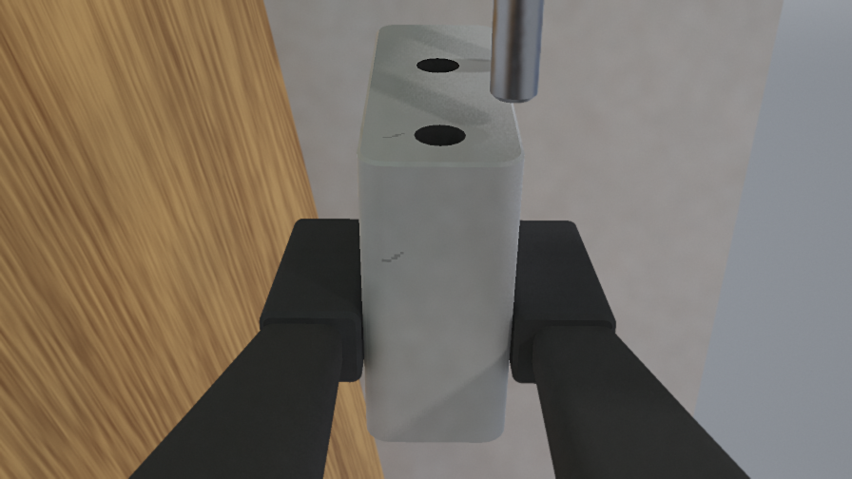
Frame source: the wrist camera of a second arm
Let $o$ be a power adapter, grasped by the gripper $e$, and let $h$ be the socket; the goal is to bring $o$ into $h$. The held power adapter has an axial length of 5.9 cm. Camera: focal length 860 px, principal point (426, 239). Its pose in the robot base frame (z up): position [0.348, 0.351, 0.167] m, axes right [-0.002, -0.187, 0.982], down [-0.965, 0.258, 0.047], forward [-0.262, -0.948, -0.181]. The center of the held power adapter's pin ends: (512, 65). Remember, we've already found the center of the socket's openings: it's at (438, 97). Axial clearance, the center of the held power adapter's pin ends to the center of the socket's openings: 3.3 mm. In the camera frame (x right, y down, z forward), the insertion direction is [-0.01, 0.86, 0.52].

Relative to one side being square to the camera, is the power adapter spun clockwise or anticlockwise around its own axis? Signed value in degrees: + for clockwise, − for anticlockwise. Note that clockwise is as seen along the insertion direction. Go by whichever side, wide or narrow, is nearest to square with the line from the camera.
-1

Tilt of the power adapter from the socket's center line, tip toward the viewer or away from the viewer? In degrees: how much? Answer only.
2° toward

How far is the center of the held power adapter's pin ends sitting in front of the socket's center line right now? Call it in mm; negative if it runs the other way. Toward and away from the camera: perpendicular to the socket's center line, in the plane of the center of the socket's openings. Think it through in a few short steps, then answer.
Tip at (512, 65), socket at (438, 97)
Gap along the axis ≈ 3.3 mm
Pushed straight in, it lands at (510, 96)
Its miss has a component of 2.7 px away from the viewer
Scale that way ≈ 3.63 px/mm
Offset = 2.7 / 3.63 = 0.7 mm
Answer: -0.7

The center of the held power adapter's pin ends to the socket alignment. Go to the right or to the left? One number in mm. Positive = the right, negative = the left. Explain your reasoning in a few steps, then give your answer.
Tip at (512, 65), socket at (438, 97)
Gap along the axis ≈ 3.3 mm
Pushed straight in, it lands at (510, 96)
Its miss has a component of 71.7 px to the right
Scale that way ≈ 9.76 px/mm
Offset = 71.7 / 9.76 = 7.3 mm
Answer: -7.3

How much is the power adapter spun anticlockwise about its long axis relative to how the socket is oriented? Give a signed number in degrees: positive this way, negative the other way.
-4

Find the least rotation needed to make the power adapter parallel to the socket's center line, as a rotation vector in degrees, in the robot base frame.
[0, -1, 2]

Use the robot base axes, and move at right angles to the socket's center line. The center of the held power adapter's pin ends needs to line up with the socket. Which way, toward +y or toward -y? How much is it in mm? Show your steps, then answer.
Move to the right ≈ -7.4 mm, along [-0.03, -0.13, 0.99]
Move away from the viewer ≈ -0.7 mm, along [0.27, -0.96, -0.12]
y: -7.4 × -0.13 + -0.7 × -0.96 = 1.6 mm
Answer: 1.6 mm +y

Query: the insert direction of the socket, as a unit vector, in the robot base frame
[-0.96, -0.27, -0.06]

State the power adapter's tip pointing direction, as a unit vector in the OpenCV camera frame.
[0.00, 0.88, 0.48]

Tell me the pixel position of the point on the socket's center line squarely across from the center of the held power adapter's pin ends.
(439, 65)

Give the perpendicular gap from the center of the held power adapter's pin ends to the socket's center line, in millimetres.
7.4
